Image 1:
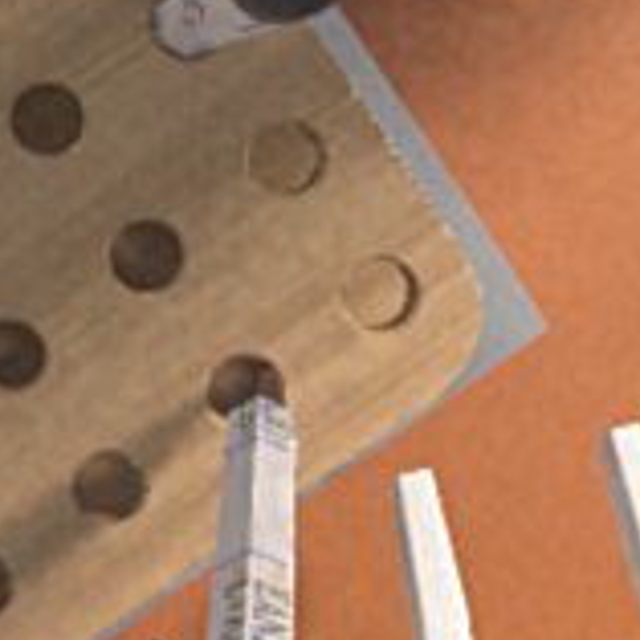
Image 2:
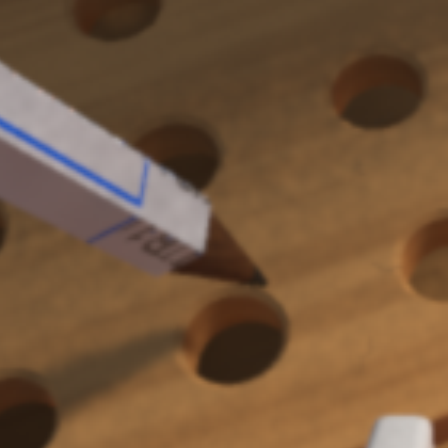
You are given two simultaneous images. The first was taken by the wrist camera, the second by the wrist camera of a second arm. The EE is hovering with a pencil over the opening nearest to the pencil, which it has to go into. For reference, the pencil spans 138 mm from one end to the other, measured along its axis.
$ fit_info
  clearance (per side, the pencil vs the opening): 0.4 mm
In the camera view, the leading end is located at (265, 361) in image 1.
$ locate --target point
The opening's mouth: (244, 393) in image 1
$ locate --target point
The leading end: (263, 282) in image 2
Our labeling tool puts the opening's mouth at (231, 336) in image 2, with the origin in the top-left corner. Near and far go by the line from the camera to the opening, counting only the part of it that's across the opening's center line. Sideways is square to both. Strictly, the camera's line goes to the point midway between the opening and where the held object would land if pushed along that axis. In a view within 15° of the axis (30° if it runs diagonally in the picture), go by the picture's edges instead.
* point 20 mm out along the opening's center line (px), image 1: (260, 415)
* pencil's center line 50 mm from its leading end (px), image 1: (256, 523)
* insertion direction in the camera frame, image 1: [-0.16, -0.30, 0.94]
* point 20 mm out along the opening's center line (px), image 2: (188, 247)
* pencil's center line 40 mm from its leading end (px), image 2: (73, 173)
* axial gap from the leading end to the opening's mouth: 4 mm
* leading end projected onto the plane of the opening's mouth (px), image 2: (270, 298)
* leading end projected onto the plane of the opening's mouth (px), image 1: (262, 358)
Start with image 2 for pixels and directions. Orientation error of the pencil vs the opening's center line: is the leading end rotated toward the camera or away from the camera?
away
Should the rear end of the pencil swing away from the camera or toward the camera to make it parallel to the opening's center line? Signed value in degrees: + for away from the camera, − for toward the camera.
7.2
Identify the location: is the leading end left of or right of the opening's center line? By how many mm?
right, 6 mm
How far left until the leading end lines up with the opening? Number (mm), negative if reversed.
6
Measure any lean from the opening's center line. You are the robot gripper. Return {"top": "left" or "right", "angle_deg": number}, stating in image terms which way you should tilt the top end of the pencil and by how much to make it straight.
{"top": "right", "angle_deg": 16.9}
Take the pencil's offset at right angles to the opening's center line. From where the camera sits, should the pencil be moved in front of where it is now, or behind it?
in front
